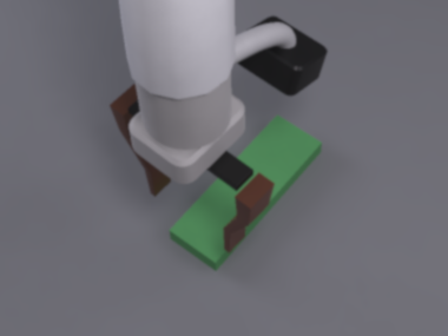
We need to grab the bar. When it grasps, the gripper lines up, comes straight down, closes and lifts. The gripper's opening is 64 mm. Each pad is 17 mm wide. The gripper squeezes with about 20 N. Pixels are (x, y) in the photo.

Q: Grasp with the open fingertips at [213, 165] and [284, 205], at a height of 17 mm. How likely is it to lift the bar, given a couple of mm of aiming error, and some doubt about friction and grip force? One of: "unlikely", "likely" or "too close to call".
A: unlikely
